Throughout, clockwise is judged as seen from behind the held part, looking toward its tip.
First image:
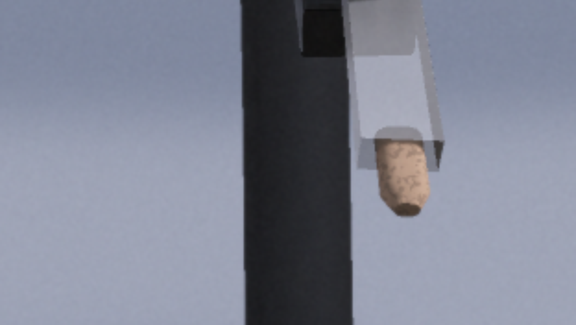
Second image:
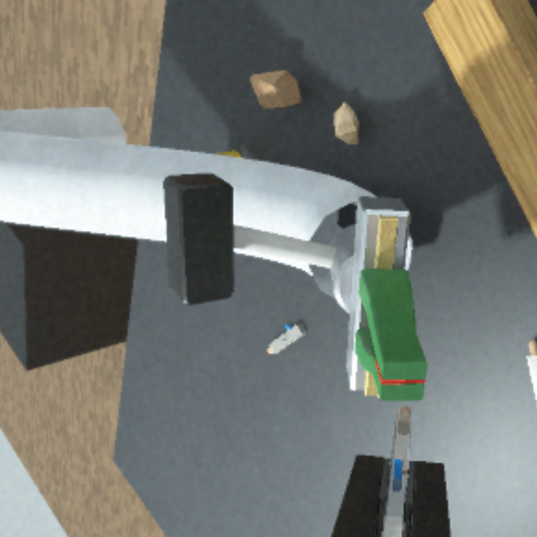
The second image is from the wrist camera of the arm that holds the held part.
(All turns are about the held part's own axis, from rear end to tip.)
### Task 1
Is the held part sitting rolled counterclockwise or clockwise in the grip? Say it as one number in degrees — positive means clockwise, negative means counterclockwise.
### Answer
-3
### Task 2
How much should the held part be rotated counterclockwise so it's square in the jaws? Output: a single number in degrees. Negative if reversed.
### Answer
-3
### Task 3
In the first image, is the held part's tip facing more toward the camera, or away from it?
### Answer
toward
